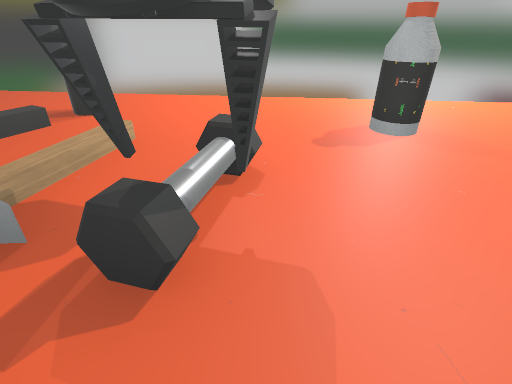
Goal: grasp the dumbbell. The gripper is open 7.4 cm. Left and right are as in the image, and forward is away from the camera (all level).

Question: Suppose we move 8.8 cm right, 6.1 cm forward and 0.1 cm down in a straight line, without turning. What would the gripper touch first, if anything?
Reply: The dumbbell
